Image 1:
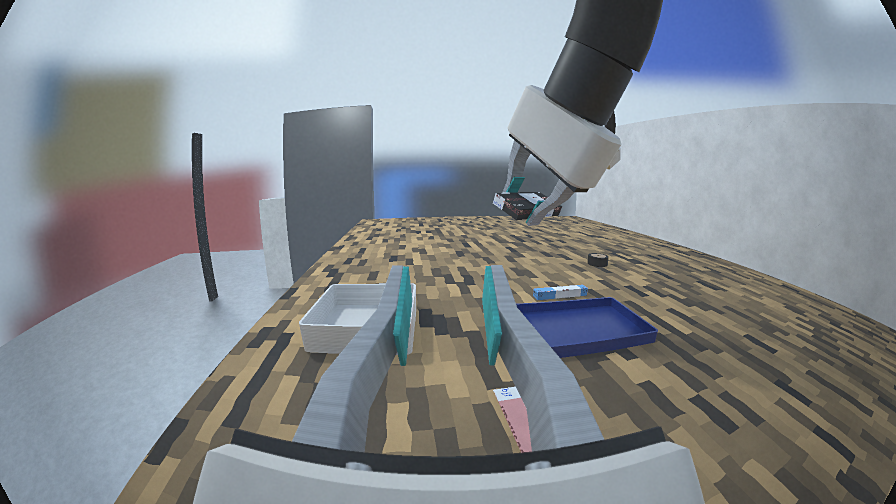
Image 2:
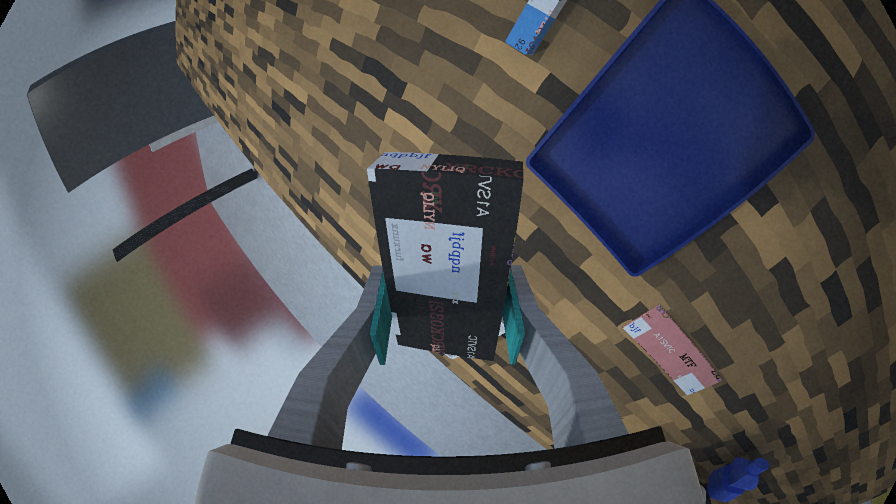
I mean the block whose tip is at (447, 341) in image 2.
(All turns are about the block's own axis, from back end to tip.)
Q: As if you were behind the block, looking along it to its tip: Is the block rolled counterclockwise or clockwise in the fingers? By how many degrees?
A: Clockwise, 12 deg
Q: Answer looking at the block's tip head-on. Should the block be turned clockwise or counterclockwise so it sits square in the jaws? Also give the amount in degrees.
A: Clockwise, 12 deg
